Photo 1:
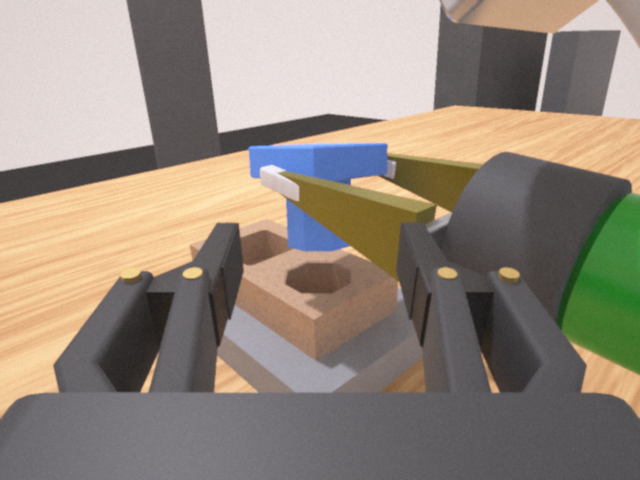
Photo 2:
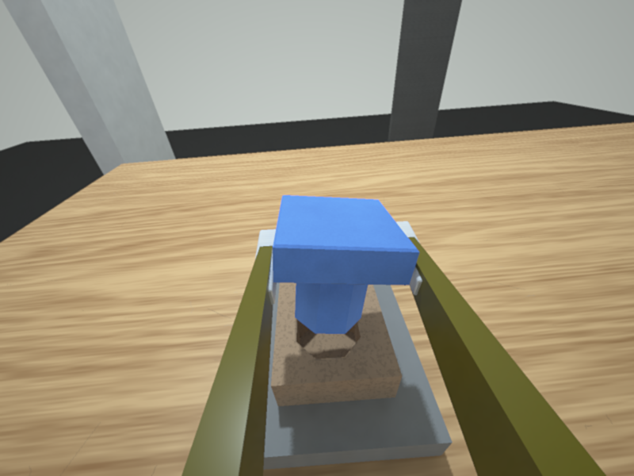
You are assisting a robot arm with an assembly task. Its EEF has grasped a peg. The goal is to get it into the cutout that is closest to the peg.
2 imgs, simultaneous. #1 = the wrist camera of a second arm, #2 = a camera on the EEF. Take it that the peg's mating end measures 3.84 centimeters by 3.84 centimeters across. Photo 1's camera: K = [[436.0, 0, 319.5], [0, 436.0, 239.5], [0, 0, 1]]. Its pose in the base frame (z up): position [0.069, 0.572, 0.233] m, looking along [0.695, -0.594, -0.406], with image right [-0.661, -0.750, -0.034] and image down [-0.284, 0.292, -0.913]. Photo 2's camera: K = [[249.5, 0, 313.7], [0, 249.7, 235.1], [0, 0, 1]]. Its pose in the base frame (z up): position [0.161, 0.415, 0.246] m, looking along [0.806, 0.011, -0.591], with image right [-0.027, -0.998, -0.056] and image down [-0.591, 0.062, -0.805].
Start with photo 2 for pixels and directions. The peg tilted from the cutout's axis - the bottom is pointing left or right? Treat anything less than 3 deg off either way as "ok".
left
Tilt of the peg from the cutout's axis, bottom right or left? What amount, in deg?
left, 7.0 deg
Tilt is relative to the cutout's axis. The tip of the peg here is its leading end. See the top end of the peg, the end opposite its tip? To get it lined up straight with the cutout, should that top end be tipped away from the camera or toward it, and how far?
Toward the camera, 8.0 degrees.
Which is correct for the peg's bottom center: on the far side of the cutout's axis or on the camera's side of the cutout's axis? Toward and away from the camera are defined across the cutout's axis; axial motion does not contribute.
camera's side
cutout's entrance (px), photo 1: [318, 276]
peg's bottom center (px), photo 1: [320, 243]
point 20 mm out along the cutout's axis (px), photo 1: [317, 248]
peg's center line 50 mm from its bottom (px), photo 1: [317, 161]
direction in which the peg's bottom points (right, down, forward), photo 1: [0.03, 0.97, 0.23]
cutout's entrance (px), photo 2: [327, 326]
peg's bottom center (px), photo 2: [326, 307]
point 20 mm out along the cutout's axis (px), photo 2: [326, 307]
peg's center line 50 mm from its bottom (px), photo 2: [335, 234]
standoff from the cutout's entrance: 24.2 mm
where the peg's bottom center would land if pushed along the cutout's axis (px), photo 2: [327, 330]
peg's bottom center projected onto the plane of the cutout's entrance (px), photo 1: [321, 277]
